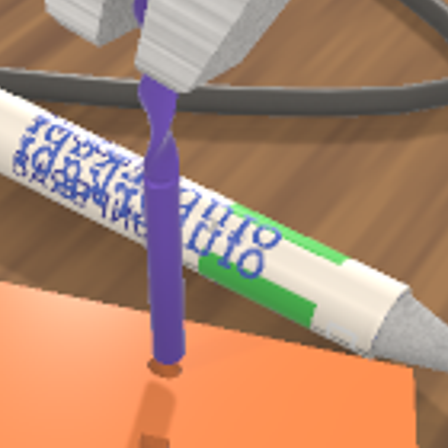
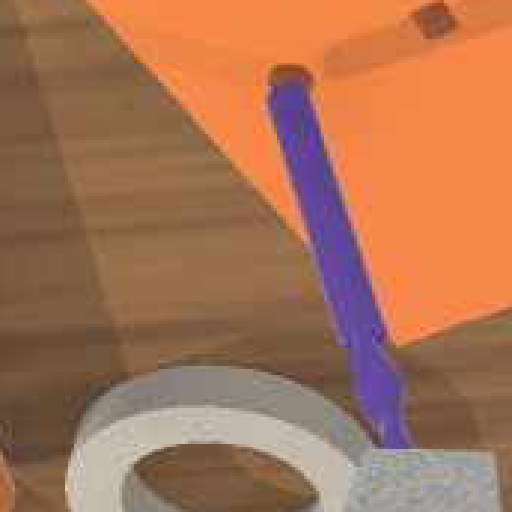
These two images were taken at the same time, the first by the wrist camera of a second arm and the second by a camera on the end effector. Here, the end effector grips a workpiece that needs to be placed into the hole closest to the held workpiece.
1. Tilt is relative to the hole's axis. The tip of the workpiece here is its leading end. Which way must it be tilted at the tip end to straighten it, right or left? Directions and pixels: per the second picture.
right
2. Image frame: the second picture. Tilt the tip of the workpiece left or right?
Right
